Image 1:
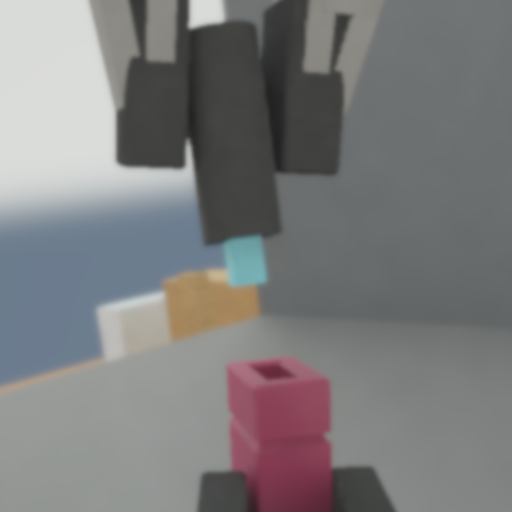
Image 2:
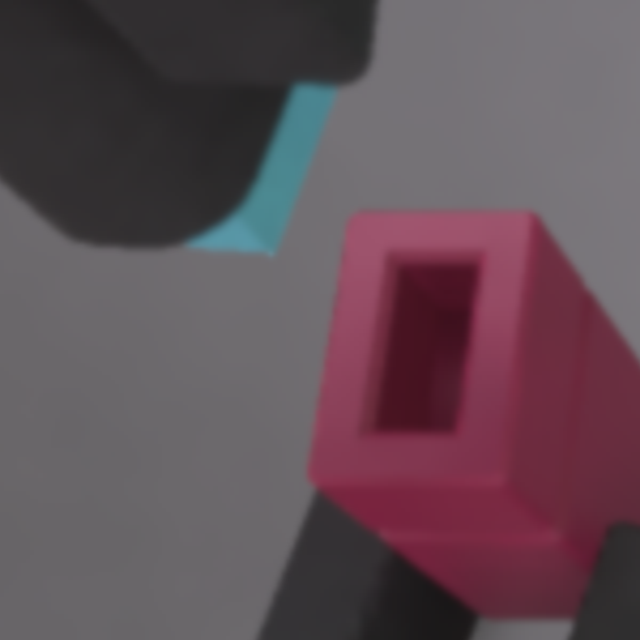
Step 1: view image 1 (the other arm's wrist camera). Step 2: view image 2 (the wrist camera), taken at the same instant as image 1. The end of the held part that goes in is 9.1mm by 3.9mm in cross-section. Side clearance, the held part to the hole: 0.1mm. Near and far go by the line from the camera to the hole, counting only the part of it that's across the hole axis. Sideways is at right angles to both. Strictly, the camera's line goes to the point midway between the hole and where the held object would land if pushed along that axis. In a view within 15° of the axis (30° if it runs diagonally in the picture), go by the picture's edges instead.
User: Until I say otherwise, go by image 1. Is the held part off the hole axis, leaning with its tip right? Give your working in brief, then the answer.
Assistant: Tip at (247, 284)
30 mm back along its center line: (215, 50)
If it were straight, that would be at (236, 42)
The difference has a component of 21.7 px left
At about 7.95 px/mm, that's 21.7 / 7.95 = 2.7 mm
Its back end leans asin(2.7 / 30) = 5° that way, so its tip points right
So: yes
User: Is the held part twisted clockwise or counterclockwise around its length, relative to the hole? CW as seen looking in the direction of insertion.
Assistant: clockwise
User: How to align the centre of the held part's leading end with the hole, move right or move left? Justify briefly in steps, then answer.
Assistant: Tip at (247, 284), hole at (274, 369)
Gap along the axis ≈ 11.3 mm
Pushed straight in, it lands at (250, 367)
Its miss has a component of 24.2 px left
Scale that way ≈ 7.48 px/mm
Offset = 24.2 / 7.48 = 3.2 mm
So: right
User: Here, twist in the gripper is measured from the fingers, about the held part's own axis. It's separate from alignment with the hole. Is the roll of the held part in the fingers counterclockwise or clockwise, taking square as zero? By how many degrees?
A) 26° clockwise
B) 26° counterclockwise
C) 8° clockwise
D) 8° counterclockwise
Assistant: C
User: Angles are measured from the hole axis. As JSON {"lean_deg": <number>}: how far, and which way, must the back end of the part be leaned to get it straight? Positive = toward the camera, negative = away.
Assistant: {"lean_deg": 4}
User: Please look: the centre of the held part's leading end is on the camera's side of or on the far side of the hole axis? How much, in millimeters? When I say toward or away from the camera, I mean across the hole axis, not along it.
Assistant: far side, 2.2 mm
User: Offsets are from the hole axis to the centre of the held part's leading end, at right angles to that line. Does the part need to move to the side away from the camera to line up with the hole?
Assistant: No
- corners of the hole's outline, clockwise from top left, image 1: (250, 364), (279, 361), (301, 376), (269, 379)
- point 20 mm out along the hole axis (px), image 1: (269, 216)
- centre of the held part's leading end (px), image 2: (268, 169)
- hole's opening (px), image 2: (423, 341)
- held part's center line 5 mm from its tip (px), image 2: (202, 95)
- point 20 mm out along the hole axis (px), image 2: (208, 114)
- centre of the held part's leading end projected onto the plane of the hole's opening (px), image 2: (380, 289)
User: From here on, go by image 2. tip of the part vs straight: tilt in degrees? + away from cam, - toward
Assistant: -7°
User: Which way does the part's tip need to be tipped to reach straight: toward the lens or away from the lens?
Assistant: Away from the lens, by 7°.
